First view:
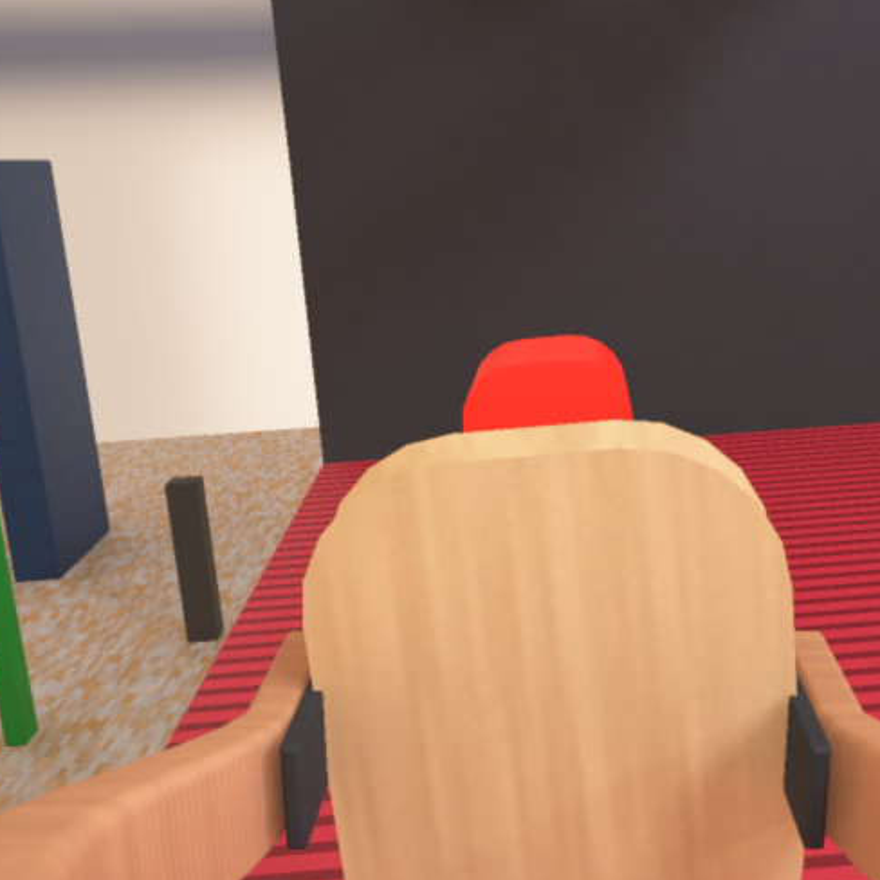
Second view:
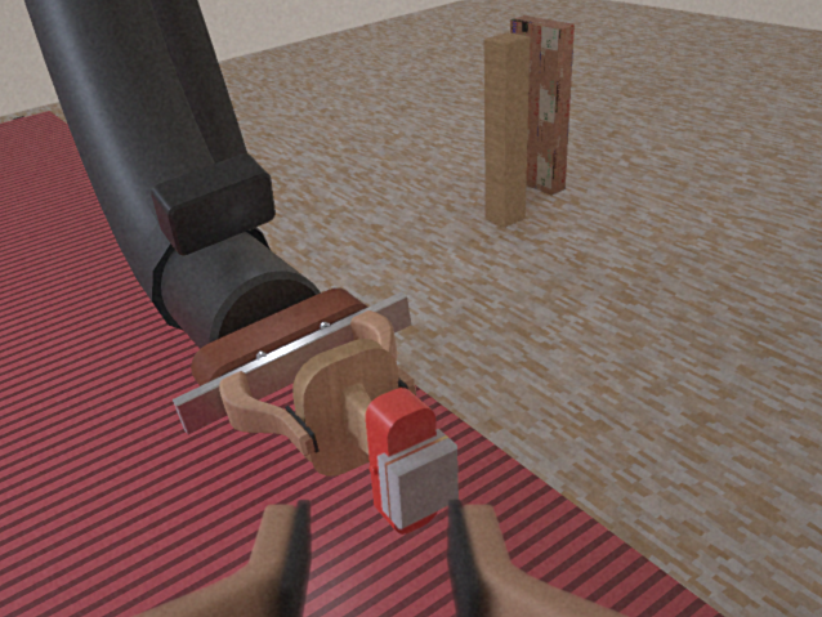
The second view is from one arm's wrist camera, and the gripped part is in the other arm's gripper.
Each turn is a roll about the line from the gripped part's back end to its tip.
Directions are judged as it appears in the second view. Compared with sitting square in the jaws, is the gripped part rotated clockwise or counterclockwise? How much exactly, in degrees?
Clockwise, 5°
